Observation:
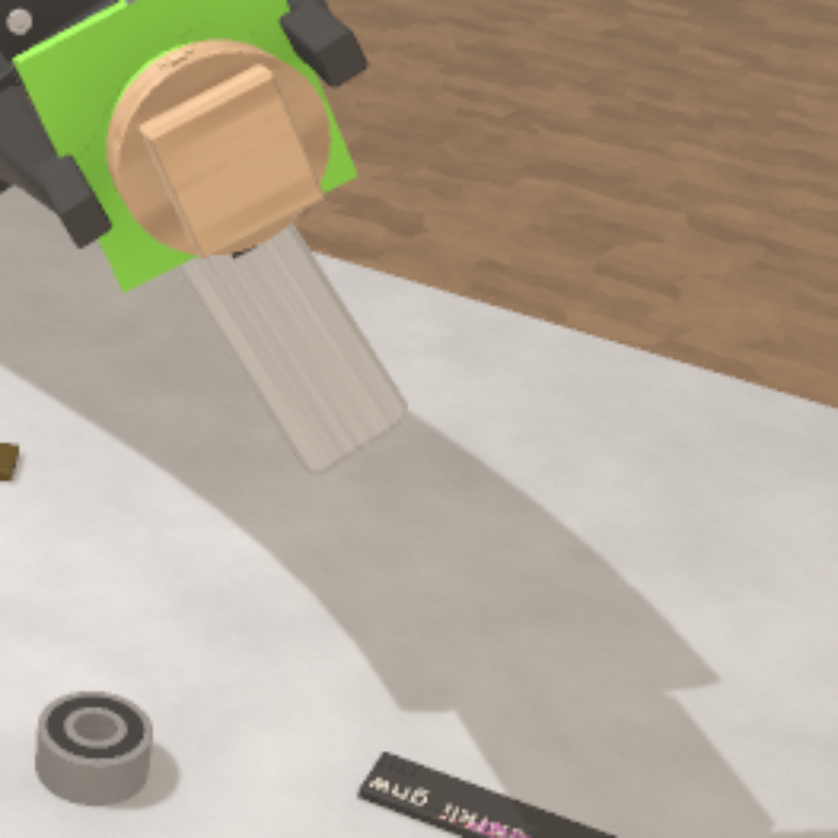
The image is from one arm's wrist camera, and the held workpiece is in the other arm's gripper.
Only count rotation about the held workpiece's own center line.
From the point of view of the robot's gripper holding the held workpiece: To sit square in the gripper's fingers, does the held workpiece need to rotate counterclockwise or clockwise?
clockwise

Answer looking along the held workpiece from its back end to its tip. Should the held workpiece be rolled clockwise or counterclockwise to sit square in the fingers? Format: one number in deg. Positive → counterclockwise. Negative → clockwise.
-5

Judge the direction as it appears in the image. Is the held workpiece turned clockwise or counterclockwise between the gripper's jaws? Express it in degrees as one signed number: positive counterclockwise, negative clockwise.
-5

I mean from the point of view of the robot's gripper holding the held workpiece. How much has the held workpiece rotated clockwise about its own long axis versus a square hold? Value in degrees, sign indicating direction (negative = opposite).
-5
